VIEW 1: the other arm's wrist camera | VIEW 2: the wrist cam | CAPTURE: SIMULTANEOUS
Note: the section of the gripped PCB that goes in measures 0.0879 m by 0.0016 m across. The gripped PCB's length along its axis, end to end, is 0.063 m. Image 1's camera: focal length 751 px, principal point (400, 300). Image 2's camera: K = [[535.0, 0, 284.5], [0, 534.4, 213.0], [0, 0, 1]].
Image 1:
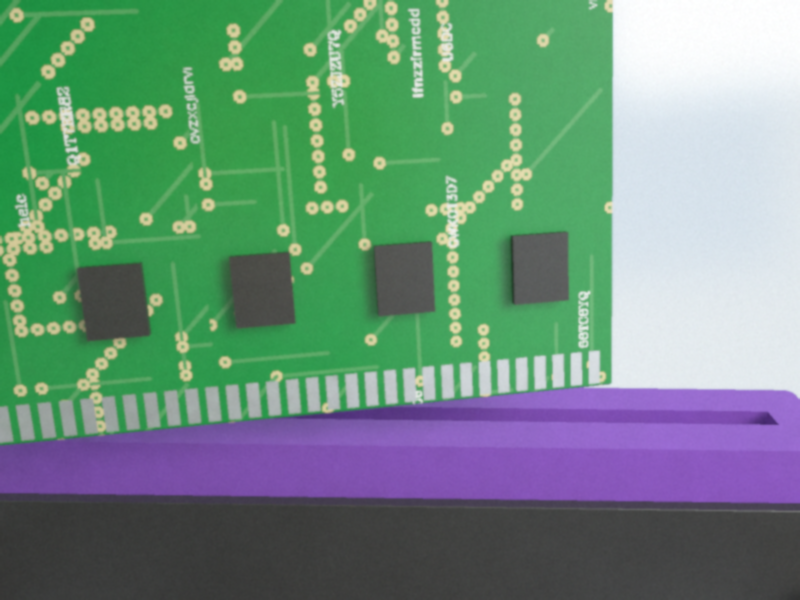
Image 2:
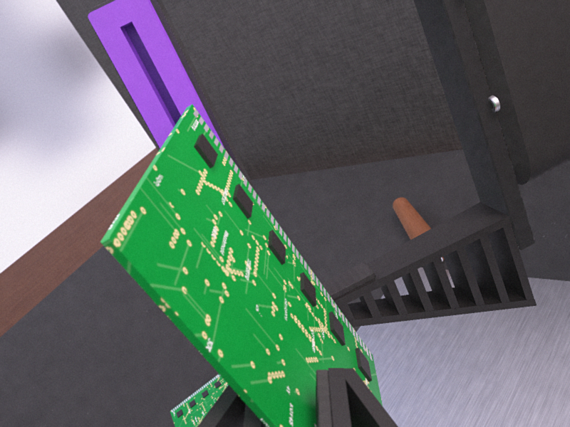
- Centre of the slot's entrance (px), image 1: (398, 413)
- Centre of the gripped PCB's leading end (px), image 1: (197, 423)
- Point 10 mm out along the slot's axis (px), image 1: (399, 337)
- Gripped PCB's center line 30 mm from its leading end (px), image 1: (161, 121)
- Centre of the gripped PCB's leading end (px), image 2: (290, 245)
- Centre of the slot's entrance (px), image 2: (214, 191)
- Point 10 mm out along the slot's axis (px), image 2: (214, 202)
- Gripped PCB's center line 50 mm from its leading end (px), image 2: (289, 386)
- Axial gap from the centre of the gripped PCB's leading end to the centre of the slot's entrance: 5.6 mm
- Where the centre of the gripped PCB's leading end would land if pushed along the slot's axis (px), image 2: (287, 237)
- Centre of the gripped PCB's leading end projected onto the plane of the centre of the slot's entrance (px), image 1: (202, 469)

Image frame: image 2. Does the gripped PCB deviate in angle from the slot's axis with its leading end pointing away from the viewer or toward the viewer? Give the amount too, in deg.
Toward, 6°

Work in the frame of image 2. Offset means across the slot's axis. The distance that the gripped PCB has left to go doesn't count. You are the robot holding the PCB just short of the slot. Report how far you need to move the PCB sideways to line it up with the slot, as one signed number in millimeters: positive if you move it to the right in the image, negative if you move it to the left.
-16.4 mm

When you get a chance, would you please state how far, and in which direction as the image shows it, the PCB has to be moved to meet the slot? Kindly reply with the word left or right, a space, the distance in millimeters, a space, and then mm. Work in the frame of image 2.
left 16.4 mm

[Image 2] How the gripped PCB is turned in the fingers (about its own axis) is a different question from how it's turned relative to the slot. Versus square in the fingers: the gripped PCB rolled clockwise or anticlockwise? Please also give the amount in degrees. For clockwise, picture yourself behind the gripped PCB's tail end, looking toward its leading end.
Anticlockwise, 31°

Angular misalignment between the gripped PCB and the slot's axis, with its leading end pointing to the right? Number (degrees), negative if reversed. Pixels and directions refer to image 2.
9

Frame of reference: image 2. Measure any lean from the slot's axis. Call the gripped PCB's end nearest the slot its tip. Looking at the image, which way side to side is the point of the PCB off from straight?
Right

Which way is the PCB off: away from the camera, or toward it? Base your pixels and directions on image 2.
away

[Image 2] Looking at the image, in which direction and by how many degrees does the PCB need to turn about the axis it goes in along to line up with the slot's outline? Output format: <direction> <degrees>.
clockwise 8

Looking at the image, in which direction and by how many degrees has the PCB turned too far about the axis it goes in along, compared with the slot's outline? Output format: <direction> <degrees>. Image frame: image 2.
counterclockwise 8

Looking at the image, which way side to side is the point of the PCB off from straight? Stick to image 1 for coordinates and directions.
Right

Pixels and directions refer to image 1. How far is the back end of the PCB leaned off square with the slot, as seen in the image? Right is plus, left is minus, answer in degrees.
-2°
